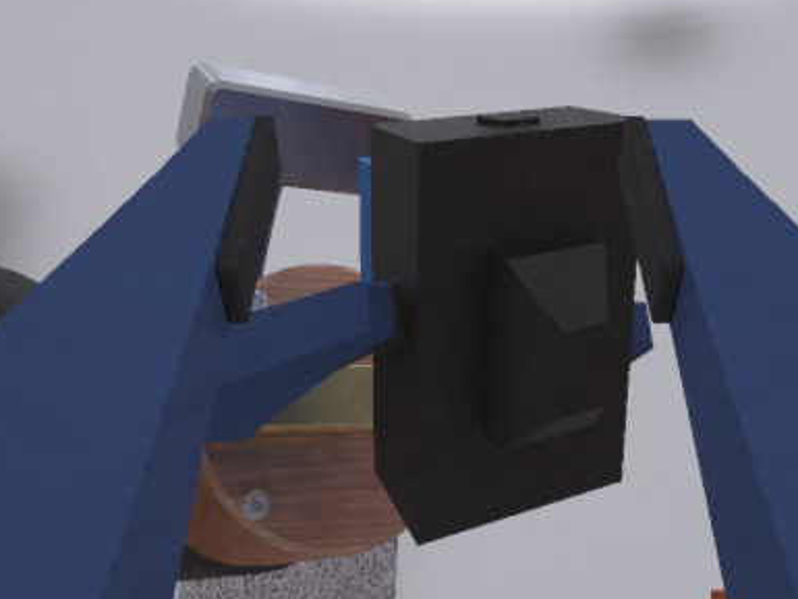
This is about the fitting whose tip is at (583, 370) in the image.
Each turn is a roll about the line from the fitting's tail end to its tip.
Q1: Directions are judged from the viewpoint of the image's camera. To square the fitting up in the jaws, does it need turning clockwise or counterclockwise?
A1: clockwise

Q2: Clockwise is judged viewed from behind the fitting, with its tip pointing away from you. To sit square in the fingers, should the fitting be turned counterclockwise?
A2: yes

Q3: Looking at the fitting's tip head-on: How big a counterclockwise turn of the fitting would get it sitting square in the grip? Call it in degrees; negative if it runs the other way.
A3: -13.7
